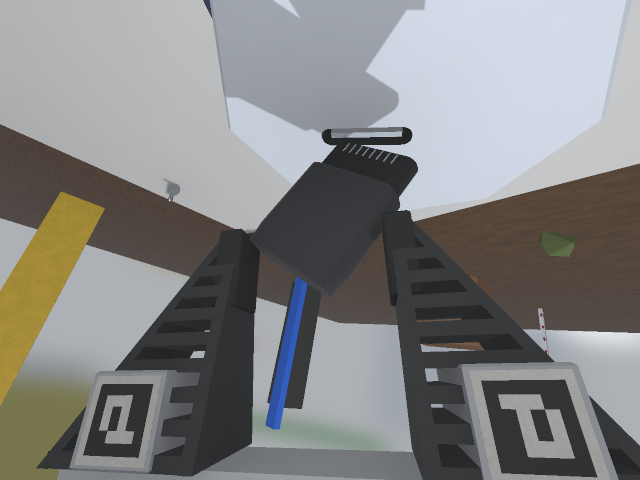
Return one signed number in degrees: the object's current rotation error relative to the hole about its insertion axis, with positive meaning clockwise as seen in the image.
-11
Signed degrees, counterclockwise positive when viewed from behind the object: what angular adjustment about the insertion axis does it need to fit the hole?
-11
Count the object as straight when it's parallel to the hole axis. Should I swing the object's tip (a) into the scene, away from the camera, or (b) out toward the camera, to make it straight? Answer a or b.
a
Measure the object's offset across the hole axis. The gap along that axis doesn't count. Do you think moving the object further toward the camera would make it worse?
Yes
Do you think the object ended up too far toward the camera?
Yes
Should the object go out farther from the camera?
Yes
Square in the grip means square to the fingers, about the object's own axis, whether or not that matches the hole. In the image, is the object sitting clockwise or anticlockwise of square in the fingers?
anticlockwise
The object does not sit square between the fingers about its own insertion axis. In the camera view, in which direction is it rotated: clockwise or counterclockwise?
Counterclockwise
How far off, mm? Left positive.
-3.9 mm
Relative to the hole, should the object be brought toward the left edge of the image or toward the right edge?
It should be brought toward the left edge.
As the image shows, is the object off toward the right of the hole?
Yes
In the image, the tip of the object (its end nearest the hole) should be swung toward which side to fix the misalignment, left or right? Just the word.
left
